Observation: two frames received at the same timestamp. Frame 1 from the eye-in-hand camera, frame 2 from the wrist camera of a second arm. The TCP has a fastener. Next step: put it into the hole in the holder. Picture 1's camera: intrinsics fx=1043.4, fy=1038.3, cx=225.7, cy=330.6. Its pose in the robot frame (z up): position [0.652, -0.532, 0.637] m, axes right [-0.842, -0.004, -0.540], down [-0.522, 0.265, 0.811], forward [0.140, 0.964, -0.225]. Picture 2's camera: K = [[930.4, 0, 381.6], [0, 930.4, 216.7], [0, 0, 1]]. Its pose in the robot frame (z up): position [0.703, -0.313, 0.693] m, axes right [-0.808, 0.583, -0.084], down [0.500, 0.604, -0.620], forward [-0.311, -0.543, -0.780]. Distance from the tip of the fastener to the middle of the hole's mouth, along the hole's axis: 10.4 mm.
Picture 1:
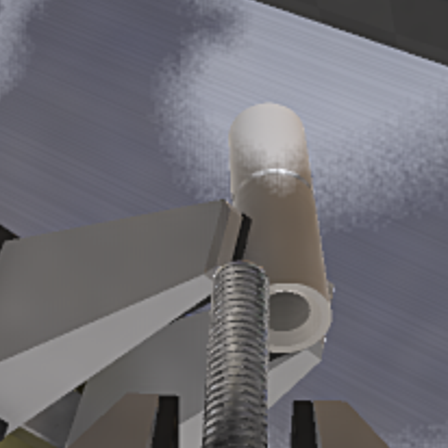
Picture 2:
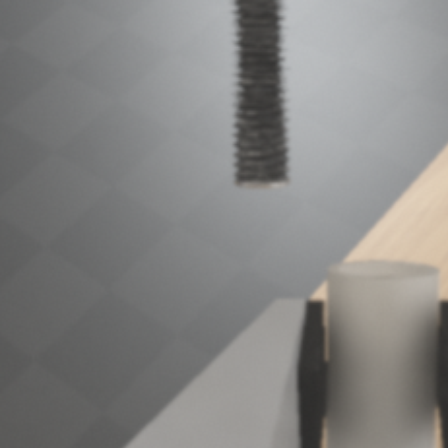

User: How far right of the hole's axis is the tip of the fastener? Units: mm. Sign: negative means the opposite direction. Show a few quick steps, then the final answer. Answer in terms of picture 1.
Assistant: Tip at [240, 279], hole at [284, 319]
Gap along the axis ≈ 10.4 mm
Pushed straight in, it lands at [238, 234]
Its miss has a component of 39.4 px left
Scale that way ≈ 6.63 px/mm
Offset = 39.4 / 6.63 = 5.9 mm
=> -5.9
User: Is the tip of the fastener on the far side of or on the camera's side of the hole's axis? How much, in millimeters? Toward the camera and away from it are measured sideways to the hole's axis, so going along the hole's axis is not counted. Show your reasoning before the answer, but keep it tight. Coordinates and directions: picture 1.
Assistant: Picture 1: tip at [240, 279], hole at [284, 319]
Picture 2: tip at [262, 184], hole at [383, 269]
Let g be the gap along the axis, d the offset away from picture 1's camera, and s the offset to the right in picture 1
s ≈ -5.9 mm
In picture 1 it looks -6.0 mm out along the axis: 0.67 g + 0.74 d + 0.02 s = -6.0
In picture 2 it looks 11.4 mm out along the axis: 0.99 g - 0.11 d + 0.12 s = 11.4
Solving: g = 10.3 mm, d = -17.3 mm
=> 17.3 mm to the camera's side
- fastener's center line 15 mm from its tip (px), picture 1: [237, 358]
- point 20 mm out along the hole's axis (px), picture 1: [293, 412]
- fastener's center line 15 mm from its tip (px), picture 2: [259, 73]
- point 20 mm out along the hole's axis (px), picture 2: [386, 115]
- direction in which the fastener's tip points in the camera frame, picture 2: [0.00, 0.98, 0.18]
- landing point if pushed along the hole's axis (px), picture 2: [262, 258]
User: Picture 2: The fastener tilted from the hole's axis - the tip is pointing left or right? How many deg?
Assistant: 1° right
